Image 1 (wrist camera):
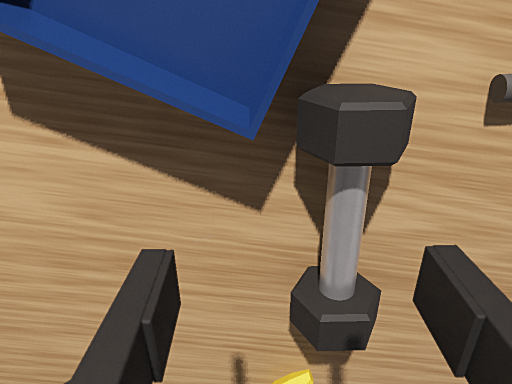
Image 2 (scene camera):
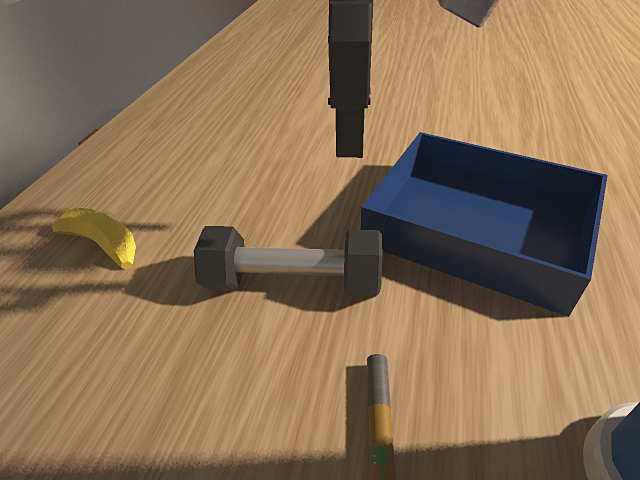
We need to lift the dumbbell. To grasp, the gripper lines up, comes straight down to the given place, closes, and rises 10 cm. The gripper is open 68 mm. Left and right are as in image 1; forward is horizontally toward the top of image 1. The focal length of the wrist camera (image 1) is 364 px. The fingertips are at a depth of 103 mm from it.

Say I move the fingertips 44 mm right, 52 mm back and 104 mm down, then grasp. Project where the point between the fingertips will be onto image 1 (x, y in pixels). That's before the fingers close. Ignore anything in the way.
[347, 230]

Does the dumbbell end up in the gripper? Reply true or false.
false
